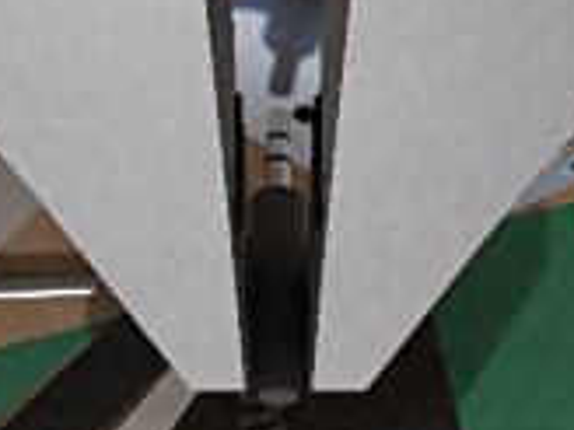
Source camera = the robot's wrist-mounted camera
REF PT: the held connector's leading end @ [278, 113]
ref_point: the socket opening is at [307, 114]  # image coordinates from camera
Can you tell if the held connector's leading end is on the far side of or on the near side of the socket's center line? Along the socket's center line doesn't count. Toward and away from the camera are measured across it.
Near side

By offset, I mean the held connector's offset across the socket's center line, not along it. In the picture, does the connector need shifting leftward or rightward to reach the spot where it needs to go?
It needs shifting rightward.

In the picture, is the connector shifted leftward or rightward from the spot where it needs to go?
It's shifted leftward.

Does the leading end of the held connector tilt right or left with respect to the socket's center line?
Left

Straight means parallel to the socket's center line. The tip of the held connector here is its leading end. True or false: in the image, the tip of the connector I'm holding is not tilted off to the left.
False

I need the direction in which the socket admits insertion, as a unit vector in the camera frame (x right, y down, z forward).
[0.08, -0.95, 0.31]

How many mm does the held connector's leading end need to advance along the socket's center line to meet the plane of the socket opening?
2.3 mm

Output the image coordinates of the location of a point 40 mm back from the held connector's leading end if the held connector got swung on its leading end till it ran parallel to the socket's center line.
[250, 381]

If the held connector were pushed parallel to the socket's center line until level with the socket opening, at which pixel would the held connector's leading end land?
[279, 99]

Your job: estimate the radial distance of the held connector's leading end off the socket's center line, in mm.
4.8 mm
